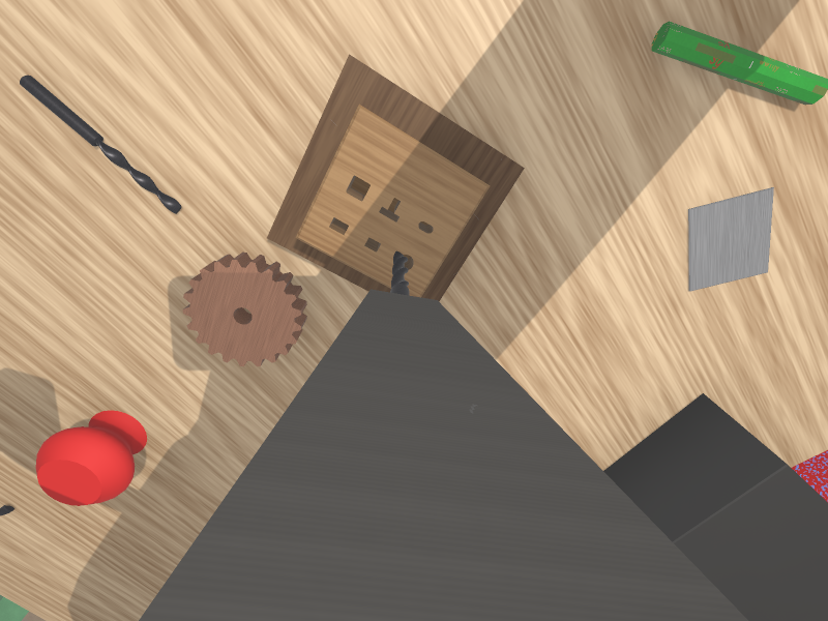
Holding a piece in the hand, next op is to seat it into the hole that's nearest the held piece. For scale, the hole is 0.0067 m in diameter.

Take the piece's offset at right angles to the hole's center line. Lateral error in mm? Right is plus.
-1.8 mm
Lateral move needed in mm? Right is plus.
1.8 mm
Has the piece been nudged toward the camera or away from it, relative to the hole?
Toward it
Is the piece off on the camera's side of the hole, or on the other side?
the camera's side
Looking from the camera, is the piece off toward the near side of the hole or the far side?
Near side
